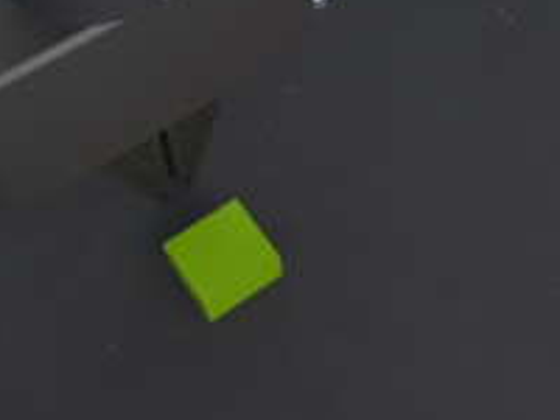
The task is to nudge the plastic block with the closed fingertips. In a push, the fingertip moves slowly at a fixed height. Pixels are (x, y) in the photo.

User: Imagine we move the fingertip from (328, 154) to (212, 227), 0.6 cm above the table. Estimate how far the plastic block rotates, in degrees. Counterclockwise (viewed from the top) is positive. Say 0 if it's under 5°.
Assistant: 38
